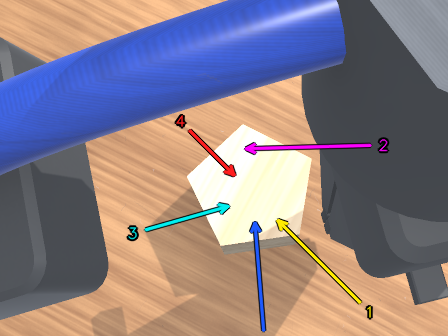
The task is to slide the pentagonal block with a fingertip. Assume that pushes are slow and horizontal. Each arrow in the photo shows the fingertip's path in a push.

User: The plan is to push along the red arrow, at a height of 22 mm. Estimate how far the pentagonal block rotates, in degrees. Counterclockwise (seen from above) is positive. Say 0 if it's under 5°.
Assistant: 0
